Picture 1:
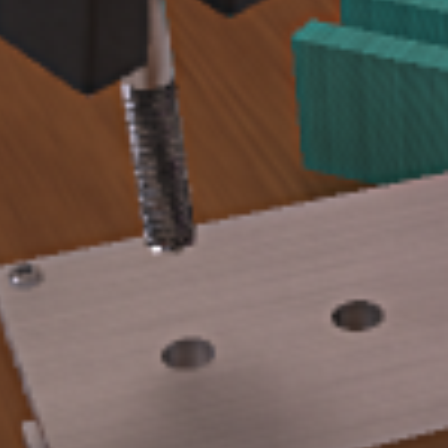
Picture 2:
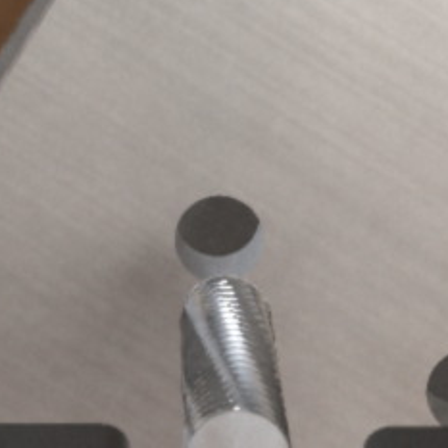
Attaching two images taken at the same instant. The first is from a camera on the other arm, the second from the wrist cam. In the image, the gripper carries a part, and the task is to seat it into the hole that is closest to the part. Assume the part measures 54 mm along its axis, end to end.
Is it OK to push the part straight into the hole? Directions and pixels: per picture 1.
Yes. It's lined up and straight, so push it straight in.
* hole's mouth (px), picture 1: [188, 354]
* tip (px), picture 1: [170, 240]
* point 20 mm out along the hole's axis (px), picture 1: [173, 250]
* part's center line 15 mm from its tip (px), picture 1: [158, 156]
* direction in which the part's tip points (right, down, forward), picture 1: [0.00, 0.73, 0.68]
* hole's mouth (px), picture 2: [219, 239]
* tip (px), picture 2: [225, 318]
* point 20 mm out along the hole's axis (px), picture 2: [225, 314]
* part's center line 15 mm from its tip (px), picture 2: [231, 388]
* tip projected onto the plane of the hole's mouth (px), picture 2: [218, 236]
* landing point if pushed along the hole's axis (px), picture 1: [187, 353]
